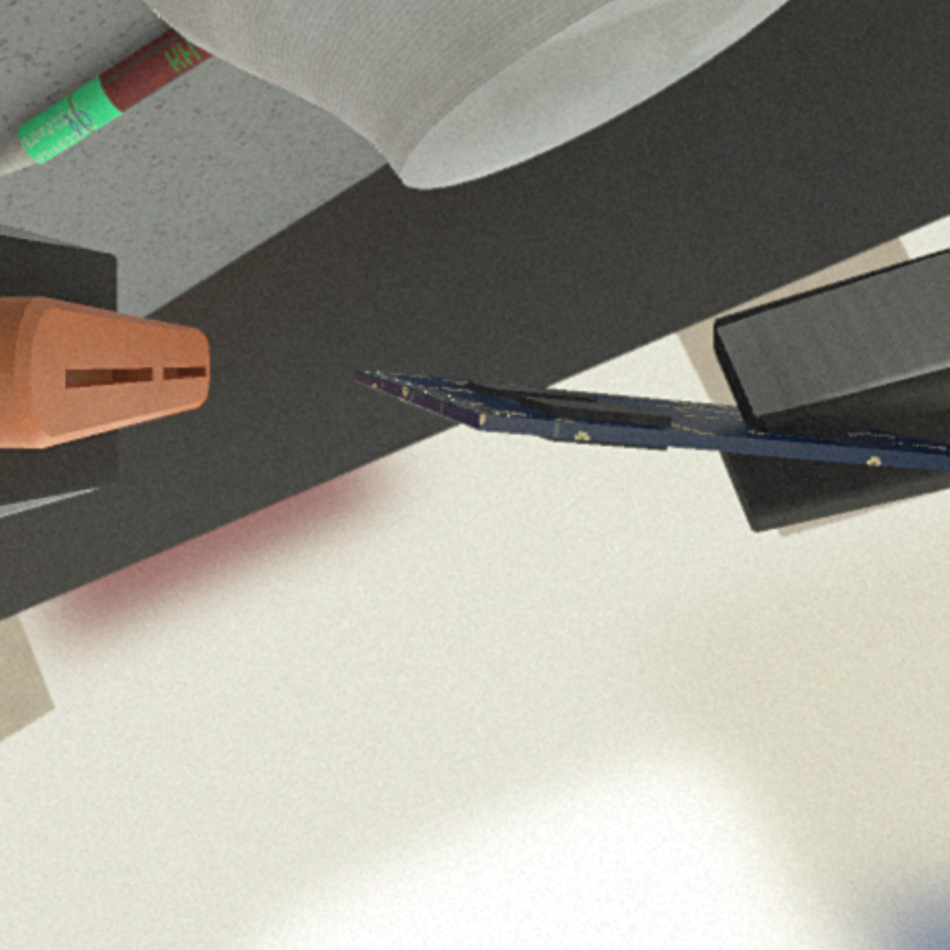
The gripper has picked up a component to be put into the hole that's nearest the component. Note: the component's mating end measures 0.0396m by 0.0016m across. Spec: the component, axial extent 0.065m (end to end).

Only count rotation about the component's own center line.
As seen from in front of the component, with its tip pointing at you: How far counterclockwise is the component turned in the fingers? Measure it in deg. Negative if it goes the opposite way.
-32
